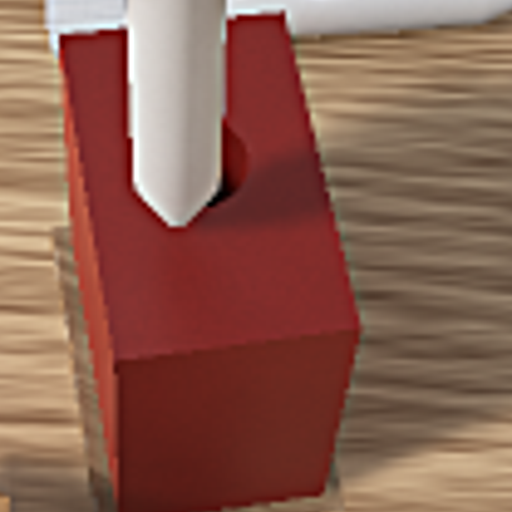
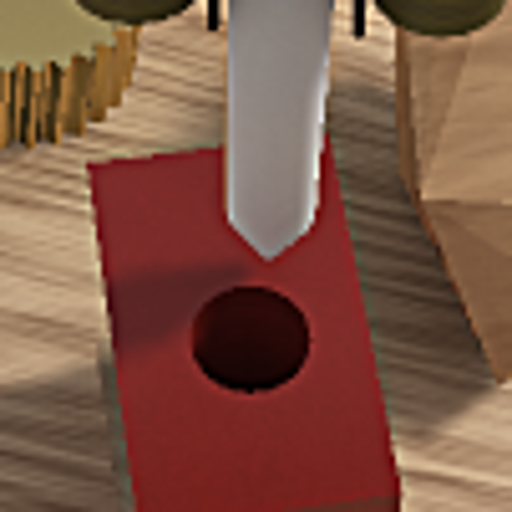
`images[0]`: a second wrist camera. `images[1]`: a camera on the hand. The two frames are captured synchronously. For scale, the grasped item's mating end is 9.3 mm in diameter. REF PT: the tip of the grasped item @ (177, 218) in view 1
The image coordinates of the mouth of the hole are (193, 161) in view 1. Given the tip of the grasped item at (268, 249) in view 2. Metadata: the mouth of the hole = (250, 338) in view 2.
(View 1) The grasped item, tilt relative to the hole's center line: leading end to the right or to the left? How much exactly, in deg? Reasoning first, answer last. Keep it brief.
Leading end at (177, 218)
30 mm back along its center line: (176, 45)
If it were straight, that would be at (183, 45)
The difference has a component of 6.6 px to the left
At about 10.5 px/mm, that's 6.6 / 10.5 = 0.6 mm
Its rear end leans asin(0.6 / 30) = 1° that way, so its leading end points to the right
Final answer: Right, 1°
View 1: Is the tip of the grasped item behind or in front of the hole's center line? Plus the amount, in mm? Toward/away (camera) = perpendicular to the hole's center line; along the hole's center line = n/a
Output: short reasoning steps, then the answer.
View 1: leading end at (177, 218), hole at (193, 161)
View 2: leading end at (268, 249), hole at (250, 338)
Let g be the gap along the axis, d the offset away from view 1's camera, and s the offset to the right in view 1
s ≈ -1.5 mm
In view 1 it looks -6.4 mm out along the axis: 0.58 g + 0.82 d + 0.01 s = -6.4
In view 2 it looks 9.6 mm out along the axis: 0.47 g - 0.88 d + 0.05 s = 9.6
Solving: g = 2.6 mm, d = -9.6 mm
Final answer: In front, 9.6 mm
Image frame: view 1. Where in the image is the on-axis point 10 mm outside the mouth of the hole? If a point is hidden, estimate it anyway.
(195, 108)
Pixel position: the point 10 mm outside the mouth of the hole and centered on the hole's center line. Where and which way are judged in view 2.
(250, 291)
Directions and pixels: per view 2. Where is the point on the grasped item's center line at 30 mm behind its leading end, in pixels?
(276, 79)
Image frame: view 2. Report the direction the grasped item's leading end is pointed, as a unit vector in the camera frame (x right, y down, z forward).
[-0.10, 0.41, 0.91]
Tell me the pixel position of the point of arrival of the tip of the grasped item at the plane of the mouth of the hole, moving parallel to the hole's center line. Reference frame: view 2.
(268, 261)
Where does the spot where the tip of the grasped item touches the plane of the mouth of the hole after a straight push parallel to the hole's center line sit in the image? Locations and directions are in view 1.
(176, 231)
